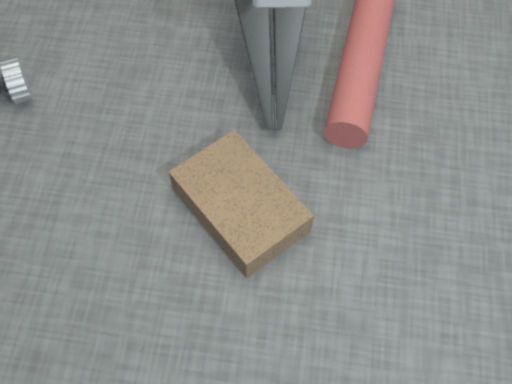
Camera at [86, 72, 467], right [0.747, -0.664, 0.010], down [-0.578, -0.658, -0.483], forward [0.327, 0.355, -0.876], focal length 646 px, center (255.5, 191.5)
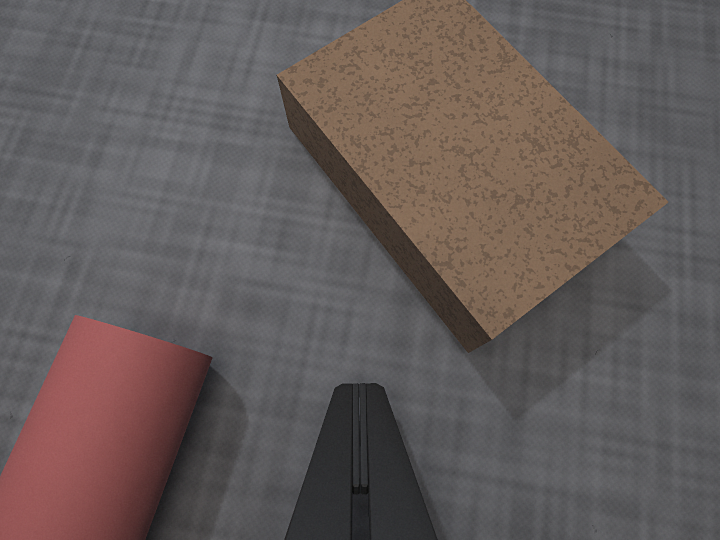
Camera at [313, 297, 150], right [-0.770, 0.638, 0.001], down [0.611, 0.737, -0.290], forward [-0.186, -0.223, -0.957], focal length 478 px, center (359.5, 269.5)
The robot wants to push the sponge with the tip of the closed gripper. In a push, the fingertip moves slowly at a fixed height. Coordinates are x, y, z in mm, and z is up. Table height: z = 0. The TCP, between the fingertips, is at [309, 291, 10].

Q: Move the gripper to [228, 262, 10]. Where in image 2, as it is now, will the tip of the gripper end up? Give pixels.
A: [491, 155]

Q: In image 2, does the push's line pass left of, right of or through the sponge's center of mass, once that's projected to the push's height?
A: Right of it

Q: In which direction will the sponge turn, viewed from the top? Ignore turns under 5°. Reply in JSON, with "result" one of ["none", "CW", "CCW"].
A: {"result": "CCW"}
